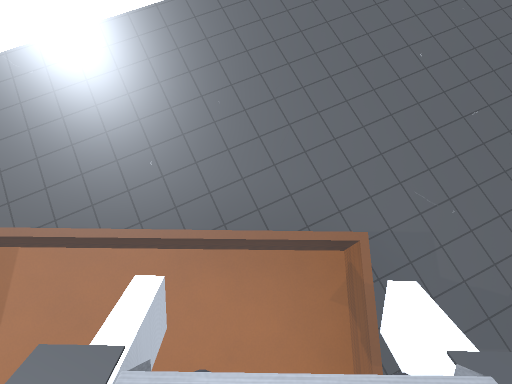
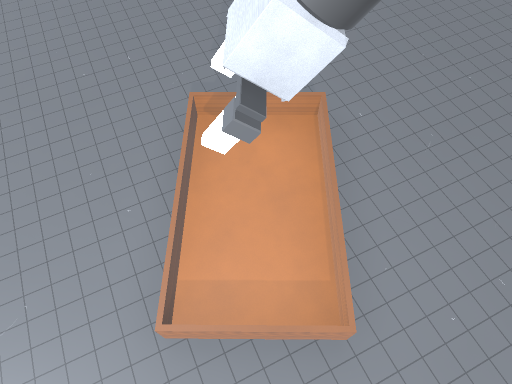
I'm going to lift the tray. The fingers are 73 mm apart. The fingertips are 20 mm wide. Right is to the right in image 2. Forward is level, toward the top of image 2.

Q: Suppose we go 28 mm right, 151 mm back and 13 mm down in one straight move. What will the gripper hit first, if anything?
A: Nothing
